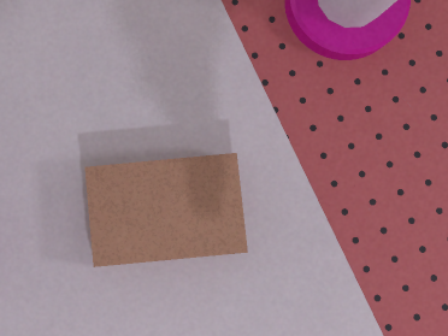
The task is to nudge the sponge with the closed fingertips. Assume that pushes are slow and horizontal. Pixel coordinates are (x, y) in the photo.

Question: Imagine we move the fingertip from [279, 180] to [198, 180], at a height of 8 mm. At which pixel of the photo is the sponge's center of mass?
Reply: [164, 210]

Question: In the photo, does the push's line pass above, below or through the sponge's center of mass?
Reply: Above it

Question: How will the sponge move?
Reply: It slides, and turns counterclockwise by about 5° (seen from above).
